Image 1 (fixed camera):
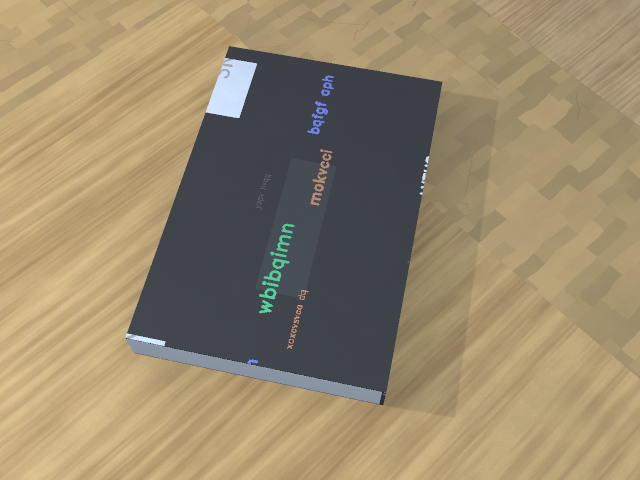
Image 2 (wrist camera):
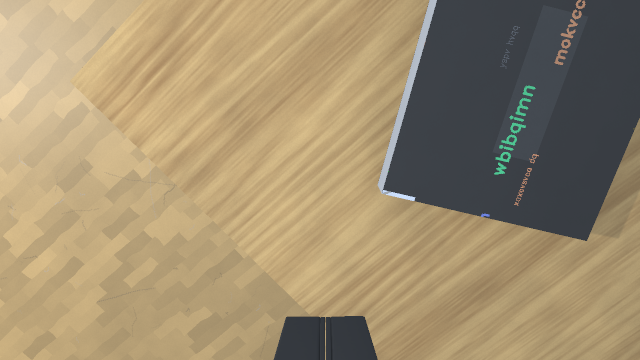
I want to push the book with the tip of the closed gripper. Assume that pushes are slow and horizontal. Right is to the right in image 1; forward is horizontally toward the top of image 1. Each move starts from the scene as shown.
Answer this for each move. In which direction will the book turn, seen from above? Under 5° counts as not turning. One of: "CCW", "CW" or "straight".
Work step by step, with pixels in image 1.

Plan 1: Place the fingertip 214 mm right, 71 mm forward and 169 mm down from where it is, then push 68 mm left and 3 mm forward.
Center of mass: [298, 208]
Path: [462, 217] to [341, 212]
The line of the push goes through the center of mass.
That leaves almost no lever to turn it.
Answer: straight

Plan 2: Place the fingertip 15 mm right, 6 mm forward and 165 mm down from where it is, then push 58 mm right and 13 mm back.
Center of mass: [298, 208]
Path: [93, 321] to [202, 343]
Looking along the push, its line passes 90 mm right of the center of mass.
Pushing on the right turns it counterclockwise.
Answer: CCW

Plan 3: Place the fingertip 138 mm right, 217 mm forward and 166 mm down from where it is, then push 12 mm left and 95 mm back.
Center of mass: [298, 208]
Path: [326, 22] to [306, 141]
Looking along the push, its line passes 2 mm right of the center of mass.
That leaves almost no lever to turn it.
Answer: straight

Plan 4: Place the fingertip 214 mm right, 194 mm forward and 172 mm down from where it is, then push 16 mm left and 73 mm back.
Center of mass: [298, 208]
Path: [445, 55] to [428, 148]
Looking along the push, its line passes 66 mm left of the center of mass.
Pushing on the left turns it clockwise.
Answer: CW

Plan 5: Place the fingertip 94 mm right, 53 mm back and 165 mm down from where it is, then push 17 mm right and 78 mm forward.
Center of mass: [298, 208]
Path: [238, 433] to [277, 288]
The line of the push goes through the center of mass.
That leaves almost no lever to turn it.
Answer: straight

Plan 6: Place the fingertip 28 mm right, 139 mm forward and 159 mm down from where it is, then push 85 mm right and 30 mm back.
Center of mass: [298, 208]
Path: [142, 111] to [284, 152]
Looking along the push, its line passes 30 mm left of the center of mass.
Pushing on the left turns it clockwise.
Answer: CW

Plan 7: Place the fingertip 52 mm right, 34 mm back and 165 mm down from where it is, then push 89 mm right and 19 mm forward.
Center of mass: [298, 208]
Path: [155, 396] to [333, 359]
Looking along the push, its line passes 92 mm right of the center of mass.
Pushing on the right turns it counterclockwise.
Answer: CCW

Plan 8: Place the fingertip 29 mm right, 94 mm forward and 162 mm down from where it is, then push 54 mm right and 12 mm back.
Center of mass: [298, 208]
Path: [136, 177] to [229, 195]
Looking along the push, its line passes 2 mm right of the center of mass.
That leaves almost no lever to turn it.
Answer: straight
